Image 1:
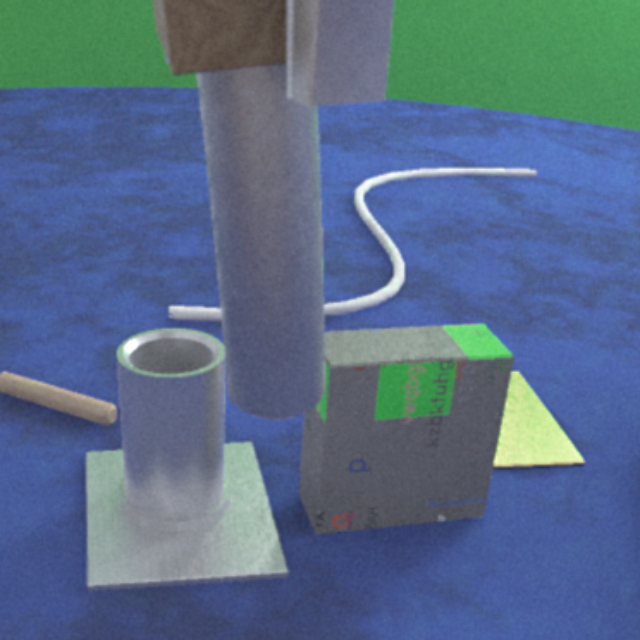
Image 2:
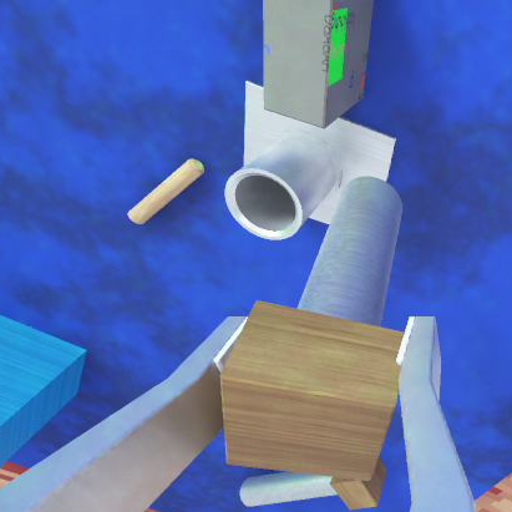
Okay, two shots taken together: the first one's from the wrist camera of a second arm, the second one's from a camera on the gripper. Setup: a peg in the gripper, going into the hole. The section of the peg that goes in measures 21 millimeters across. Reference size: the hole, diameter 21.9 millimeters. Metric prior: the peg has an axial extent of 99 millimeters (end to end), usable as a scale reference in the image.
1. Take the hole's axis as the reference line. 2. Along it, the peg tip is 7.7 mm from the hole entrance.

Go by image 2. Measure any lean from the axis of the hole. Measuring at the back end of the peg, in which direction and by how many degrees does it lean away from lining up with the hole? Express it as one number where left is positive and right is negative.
-4°
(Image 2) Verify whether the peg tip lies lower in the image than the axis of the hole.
no
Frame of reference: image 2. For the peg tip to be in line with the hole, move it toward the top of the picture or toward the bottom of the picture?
down
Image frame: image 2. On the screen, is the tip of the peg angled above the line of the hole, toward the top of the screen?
Yes
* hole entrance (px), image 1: (171, 351)
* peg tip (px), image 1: (276, 395)
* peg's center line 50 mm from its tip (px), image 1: (264, 183)
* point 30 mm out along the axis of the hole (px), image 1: (167, 241)
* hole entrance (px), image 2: (264, 205)
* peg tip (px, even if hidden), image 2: (372, 201)
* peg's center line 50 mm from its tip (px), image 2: (348, 289)
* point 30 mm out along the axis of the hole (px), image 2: (225, 241)
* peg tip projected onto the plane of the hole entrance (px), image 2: (377, 193)
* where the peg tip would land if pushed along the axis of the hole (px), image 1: (275, 425)
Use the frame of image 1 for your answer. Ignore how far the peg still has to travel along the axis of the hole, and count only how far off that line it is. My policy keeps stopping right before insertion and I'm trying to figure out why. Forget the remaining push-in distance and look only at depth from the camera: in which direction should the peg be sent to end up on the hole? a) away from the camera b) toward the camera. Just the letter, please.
a
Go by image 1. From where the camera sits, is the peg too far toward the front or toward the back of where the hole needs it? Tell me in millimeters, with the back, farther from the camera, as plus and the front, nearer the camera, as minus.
-36.2 mm
